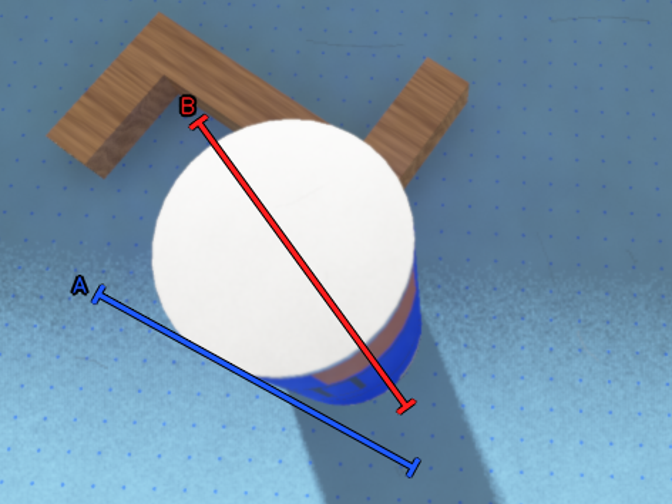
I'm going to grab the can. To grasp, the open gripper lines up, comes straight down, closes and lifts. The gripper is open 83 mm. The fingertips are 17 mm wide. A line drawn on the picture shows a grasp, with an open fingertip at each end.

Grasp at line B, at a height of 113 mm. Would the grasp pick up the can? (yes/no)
yes
